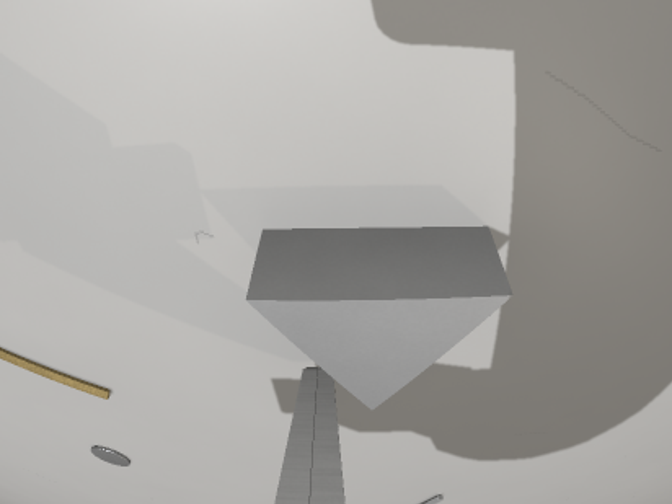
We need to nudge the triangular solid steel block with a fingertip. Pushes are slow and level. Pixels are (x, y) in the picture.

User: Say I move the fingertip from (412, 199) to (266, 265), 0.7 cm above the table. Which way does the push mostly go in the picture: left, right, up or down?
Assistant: left

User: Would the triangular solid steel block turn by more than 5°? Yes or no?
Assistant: Yes
